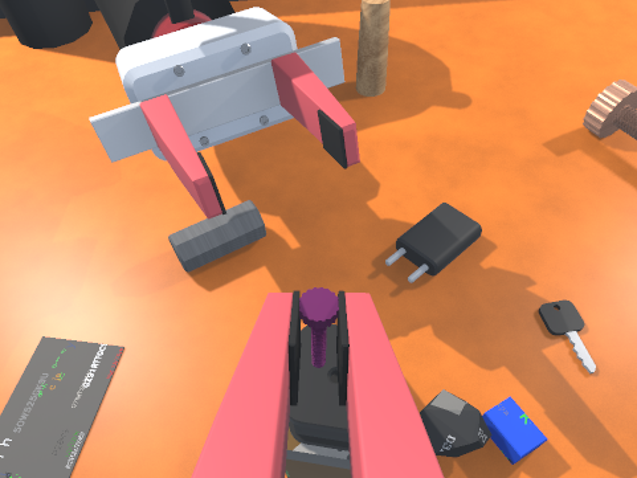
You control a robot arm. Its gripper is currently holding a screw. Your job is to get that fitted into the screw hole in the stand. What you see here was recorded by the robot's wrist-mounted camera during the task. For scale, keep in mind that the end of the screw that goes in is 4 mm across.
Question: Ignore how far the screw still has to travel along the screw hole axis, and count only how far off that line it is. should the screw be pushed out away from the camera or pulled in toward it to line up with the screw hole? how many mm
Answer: pushed out away from the camera, 4.0 mm

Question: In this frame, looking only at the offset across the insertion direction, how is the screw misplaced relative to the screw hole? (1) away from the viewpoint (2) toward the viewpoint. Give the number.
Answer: 2

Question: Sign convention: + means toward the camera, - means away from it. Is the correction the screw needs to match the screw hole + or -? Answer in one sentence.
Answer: The correction is -.

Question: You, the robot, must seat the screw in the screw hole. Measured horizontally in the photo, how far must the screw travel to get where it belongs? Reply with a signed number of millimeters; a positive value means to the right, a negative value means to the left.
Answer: +5.2 mm

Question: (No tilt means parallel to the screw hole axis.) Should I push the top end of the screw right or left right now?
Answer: Left

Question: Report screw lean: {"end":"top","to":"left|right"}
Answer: {"end":"top","to":"right"}

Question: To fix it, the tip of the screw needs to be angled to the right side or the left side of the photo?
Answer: It needs to be angled to the right side.
